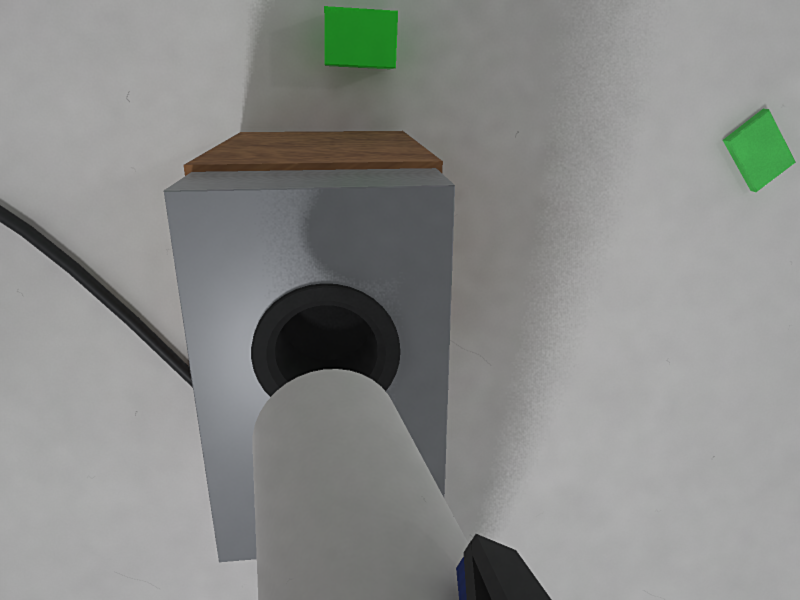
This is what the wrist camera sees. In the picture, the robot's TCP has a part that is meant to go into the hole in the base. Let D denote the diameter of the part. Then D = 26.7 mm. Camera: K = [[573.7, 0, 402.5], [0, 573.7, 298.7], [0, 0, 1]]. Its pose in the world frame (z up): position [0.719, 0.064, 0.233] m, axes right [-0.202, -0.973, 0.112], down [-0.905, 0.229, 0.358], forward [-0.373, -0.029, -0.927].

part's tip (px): [327, 436]
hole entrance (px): [326, 356]
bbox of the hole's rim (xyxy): [274, 308, 377, 400]
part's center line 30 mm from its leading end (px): [359, 550]
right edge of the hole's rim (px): [378, 356]
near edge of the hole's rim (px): [327, 308]
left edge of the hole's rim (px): [274, 355]
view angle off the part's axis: 31°
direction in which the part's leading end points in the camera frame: [-0.26, -0.29, 0.92]
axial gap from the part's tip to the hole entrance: 47.1 mm
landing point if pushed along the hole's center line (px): [329, 331]
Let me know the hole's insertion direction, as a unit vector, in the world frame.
[0.00, 0.00, -1.00]
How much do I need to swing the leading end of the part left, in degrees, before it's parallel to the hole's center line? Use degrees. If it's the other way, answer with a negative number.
-9
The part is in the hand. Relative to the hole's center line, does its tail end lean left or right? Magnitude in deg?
right, 9°
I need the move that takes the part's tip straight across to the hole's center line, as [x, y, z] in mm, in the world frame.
[-6.8, 2.5, 0.0]
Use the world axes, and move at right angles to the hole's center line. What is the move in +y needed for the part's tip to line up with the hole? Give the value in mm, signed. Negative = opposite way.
2.5
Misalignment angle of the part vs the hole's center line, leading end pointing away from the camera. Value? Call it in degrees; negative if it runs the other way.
4
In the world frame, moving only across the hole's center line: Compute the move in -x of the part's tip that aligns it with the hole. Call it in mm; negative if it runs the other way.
6.8
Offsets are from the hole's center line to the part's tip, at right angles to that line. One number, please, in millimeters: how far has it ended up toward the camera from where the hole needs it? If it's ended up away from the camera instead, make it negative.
+7.2 mm
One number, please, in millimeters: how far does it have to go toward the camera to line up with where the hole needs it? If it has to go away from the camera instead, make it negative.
-7.2 mm
